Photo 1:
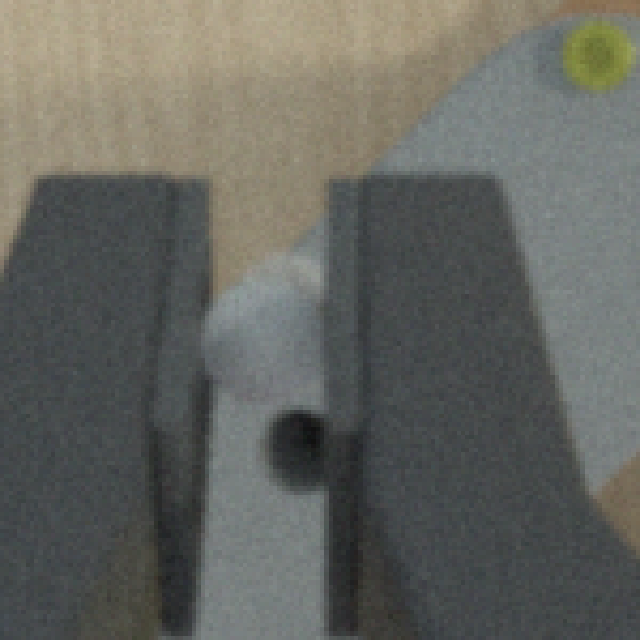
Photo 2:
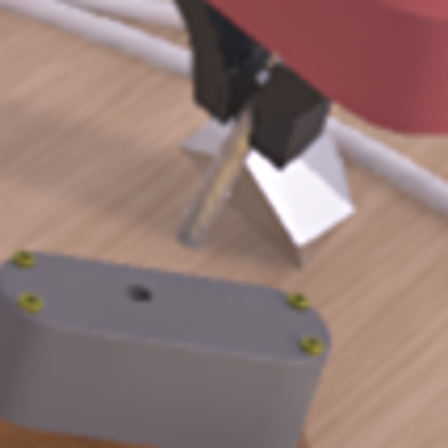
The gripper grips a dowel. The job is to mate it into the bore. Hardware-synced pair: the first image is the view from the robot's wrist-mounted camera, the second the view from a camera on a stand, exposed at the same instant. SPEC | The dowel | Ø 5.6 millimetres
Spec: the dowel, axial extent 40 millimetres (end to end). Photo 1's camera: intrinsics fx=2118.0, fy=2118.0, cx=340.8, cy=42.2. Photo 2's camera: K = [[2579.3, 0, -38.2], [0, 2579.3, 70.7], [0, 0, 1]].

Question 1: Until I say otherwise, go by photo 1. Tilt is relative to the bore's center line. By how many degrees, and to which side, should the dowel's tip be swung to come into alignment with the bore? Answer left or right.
10 degrees, right

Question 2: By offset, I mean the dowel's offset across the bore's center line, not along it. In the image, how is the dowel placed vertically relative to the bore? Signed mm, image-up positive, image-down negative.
+11.0 mm

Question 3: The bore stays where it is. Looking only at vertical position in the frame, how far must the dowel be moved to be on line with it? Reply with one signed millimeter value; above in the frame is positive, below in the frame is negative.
-11.0 mm

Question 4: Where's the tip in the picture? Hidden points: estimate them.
(286, 296)

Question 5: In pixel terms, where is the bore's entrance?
(299, 451)

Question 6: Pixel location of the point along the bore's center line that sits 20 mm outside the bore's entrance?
(232, 492)

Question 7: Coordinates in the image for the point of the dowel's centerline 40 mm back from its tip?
(263, 341)

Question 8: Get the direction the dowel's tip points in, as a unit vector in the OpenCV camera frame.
[0.00, 0.07, 1.00]

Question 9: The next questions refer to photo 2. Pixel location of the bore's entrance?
(137, 293)

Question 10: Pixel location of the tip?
(187, 239)

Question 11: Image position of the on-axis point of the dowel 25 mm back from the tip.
(238, 143)

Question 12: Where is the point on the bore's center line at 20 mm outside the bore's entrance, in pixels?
(164, 207)

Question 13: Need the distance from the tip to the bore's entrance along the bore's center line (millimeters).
9.5 mm

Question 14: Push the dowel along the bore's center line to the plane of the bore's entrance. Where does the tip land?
(174, 279)

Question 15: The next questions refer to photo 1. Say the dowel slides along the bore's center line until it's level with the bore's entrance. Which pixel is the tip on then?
(314, 289)
